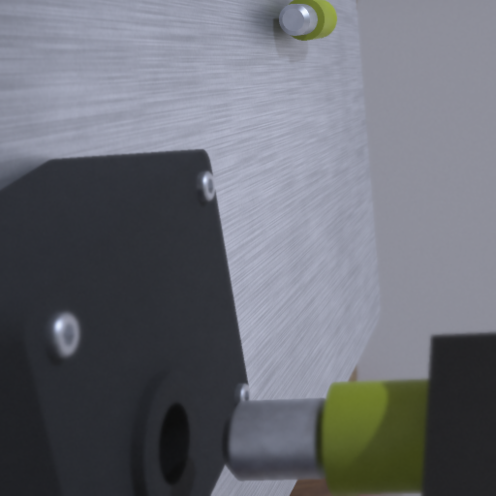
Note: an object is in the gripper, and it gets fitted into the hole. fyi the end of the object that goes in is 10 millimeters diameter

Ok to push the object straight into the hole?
Yes. It's lined up and straight, so push it straight in.
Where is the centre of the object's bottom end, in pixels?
(231, 440)
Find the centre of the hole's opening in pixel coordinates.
(174, 443)
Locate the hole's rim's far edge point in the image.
(189, 442)
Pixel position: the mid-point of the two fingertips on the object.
(476, 390)
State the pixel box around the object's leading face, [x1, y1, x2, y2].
[222, 413, 239, 468]
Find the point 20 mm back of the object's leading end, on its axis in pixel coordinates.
(380, 436)
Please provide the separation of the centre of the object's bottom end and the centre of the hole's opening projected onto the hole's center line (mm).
7.8 mm
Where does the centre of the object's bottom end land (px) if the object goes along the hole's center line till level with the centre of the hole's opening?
(174, 442)
